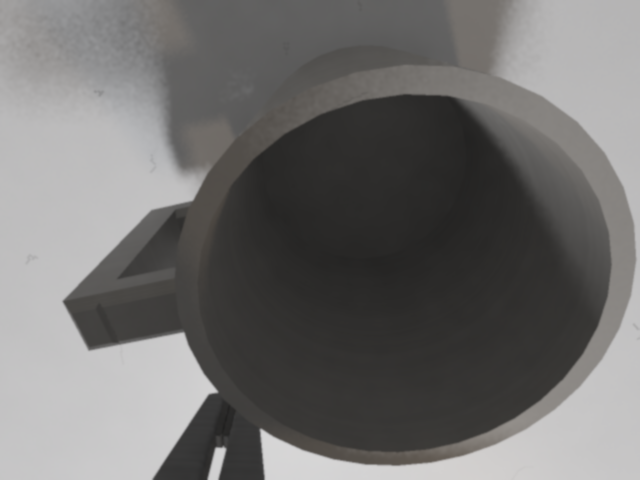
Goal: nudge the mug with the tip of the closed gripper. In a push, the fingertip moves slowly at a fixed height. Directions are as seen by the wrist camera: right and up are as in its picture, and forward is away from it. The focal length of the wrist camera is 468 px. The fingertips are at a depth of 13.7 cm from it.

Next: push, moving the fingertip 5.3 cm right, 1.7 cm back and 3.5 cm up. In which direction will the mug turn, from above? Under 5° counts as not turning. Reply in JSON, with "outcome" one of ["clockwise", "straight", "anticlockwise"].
{"outcome": "anticlockwise"}
